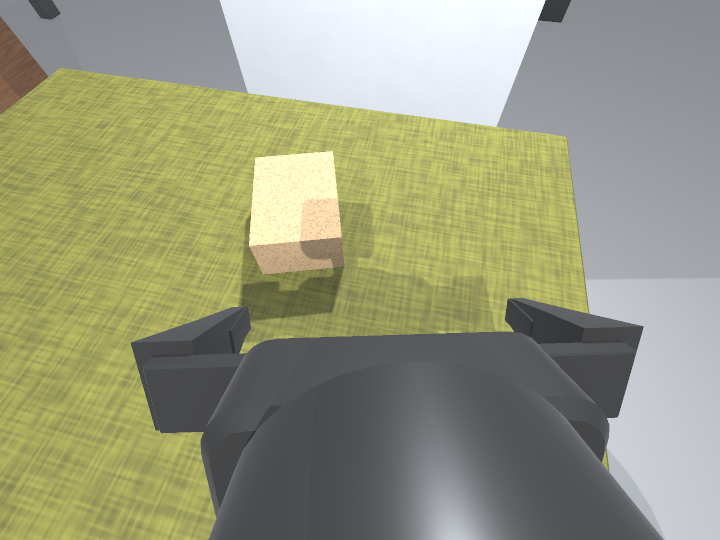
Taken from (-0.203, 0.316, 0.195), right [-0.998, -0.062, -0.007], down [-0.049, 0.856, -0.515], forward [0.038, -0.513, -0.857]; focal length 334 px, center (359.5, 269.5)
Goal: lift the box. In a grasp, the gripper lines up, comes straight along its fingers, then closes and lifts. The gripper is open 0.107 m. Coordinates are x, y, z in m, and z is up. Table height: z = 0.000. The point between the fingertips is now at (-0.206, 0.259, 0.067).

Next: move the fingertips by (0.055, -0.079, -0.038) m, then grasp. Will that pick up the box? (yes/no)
yes

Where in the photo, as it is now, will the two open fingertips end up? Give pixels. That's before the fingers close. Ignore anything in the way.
(210, 221) and (377, 217)
